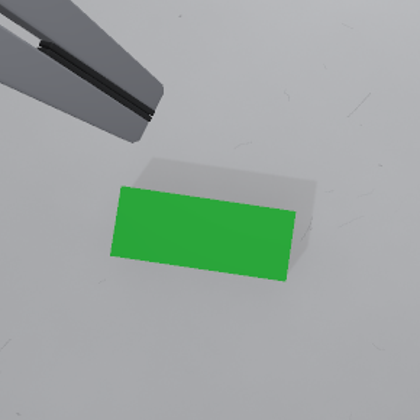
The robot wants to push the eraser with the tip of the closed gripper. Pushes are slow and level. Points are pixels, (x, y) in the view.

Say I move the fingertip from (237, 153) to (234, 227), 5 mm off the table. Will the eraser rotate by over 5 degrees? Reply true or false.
true

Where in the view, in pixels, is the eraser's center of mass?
(204, 234)
